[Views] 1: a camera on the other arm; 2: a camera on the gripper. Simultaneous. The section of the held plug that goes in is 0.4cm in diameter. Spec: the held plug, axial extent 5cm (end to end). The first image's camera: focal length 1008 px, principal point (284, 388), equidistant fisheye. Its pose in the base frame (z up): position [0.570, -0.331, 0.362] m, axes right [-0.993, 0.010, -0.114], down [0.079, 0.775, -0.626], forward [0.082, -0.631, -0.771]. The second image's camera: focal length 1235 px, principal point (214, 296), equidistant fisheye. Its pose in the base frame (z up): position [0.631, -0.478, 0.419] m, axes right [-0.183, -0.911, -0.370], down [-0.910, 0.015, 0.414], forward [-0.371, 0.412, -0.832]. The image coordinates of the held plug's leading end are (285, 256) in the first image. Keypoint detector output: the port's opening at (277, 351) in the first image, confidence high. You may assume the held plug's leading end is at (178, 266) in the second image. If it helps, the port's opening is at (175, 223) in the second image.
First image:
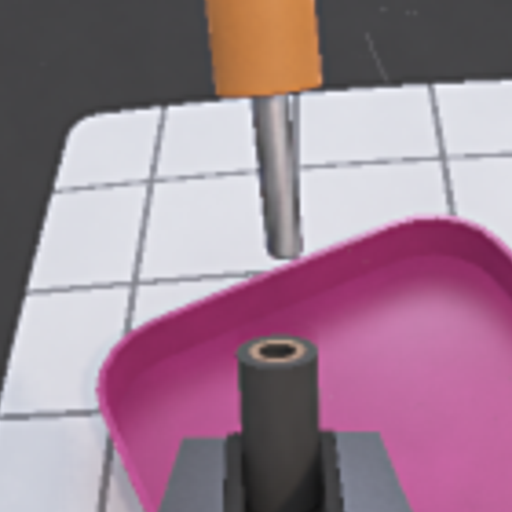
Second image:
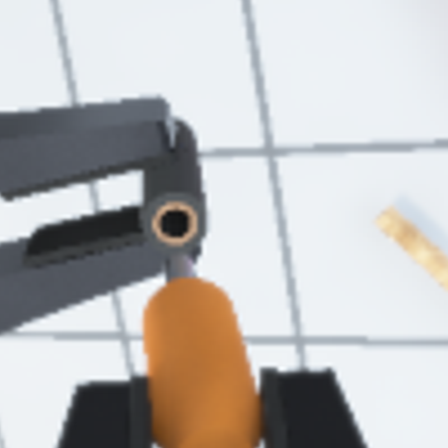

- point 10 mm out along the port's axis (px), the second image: (178, 253)
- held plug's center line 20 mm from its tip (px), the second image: (190, 328)
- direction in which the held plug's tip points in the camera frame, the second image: [-0.09, -0.37, 0.92]
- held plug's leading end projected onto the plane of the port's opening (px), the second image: (175, 232)
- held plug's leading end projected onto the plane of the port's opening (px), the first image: (288, 351)
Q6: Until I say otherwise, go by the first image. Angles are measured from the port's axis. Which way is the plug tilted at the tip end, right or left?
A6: Right
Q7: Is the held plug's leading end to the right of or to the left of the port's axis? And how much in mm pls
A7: 1 mm right
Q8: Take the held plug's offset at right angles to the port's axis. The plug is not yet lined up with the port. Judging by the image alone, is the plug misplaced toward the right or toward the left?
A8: Toward the right
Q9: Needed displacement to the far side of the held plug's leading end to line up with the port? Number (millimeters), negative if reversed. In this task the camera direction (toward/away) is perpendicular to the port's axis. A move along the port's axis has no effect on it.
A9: 0
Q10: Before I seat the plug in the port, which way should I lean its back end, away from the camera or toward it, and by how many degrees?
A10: Toward the camera, by 2.6 degrees.
